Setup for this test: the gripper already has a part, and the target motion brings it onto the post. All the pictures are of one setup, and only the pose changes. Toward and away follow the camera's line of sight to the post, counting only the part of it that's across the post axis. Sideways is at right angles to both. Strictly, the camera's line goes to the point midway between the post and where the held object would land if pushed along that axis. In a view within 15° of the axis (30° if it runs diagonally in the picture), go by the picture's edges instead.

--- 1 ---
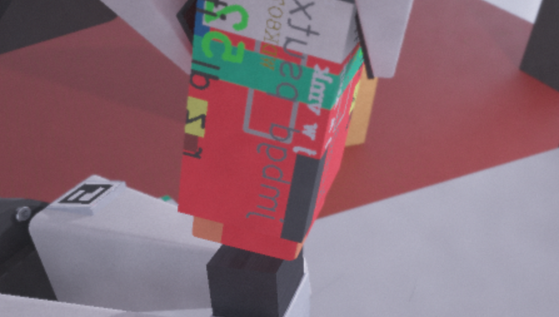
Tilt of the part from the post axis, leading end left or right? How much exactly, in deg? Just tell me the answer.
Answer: Left, 10°
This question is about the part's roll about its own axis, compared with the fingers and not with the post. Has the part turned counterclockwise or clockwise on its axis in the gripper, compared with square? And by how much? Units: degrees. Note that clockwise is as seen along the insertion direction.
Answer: 0°
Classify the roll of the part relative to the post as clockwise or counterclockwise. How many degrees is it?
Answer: Counterclockwise, 2°
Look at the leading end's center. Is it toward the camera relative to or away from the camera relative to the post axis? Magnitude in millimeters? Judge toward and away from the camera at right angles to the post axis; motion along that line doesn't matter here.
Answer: Away, 0.4 mm
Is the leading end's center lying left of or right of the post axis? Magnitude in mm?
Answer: Right, 2.4 mm

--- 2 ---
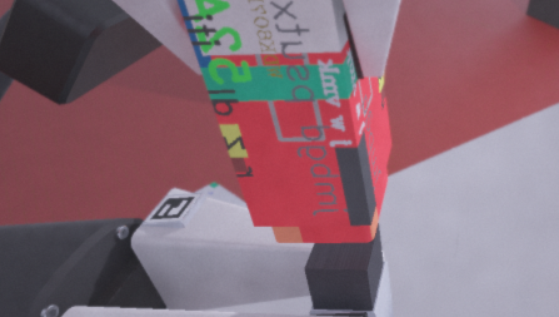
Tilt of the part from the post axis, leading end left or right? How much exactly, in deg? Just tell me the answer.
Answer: Right, 2°
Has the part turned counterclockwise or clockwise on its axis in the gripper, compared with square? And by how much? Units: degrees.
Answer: Counterclockwise, 1°
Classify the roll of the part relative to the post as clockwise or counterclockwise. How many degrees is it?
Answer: Counterclockwise, 1°
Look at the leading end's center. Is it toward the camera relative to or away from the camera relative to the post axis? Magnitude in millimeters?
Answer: Toward, 2.6 mm
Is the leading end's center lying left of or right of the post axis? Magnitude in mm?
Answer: Left, 0.3 mm

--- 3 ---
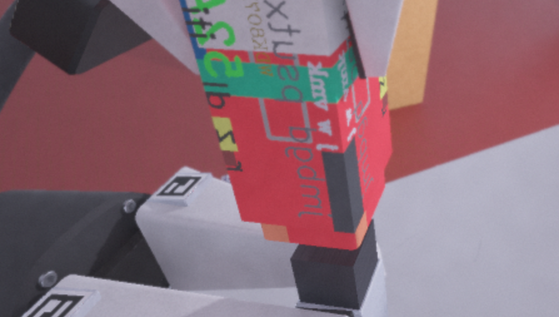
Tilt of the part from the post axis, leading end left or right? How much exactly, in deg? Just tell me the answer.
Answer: 0°
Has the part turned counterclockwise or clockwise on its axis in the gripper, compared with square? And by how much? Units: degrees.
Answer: Clockwise, 6°
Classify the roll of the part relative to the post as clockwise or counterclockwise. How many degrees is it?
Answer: 0°
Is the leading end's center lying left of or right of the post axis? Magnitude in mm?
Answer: Left, 0.2 mm

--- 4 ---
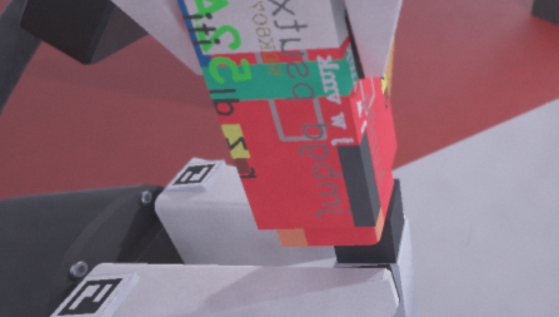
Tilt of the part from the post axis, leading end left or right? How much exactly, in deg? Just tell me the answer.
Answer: Right, 2°
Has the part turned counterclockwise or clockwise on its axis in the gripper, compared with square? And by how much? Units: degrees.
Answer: 0°
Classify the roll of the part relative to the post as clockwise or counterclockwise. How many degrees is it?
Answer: 0°
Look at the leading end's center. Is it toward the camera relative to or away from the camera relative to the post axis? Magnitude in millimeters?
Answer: Toward, 10.2 mm
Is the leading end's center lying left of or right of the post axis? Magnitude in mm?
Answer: Left, 7.9 mm

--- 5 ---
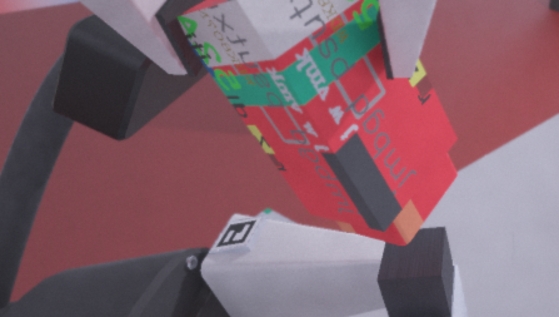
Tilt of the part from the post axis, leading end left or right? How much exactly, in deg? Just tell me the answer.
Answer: Right, 13°
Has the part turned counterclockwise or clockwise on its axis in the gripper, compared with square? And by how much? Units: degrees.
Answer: Clockwise, 31°
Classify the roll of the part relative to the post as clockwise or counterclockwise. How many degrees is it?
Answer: Clockwise, 31°
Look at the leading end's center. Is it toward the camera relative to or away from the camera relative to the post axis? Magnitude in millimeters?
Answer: Away, 0.5 mm
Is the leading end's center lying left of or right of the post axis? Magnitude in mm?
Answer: Right, 0.2 mm

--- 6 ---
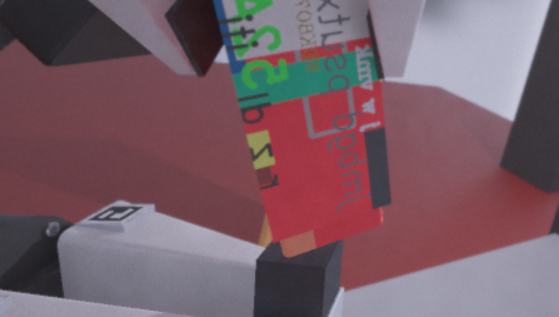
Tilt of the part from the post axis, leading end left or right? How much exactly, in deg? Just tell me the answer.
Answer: Right, 11°
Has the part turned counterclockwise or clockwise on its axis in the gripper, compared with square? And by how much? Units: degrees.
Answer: Counterclockwise, 29°
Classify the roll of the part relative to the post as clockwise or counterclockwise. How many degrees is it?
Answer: Counterclockwise, 29°
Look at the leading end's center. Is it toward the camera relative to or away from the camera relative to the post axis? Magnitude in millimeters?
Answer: Away, 1.4 mm
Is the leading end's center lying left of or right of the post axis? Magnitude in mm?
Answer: Right, 5.7 mm
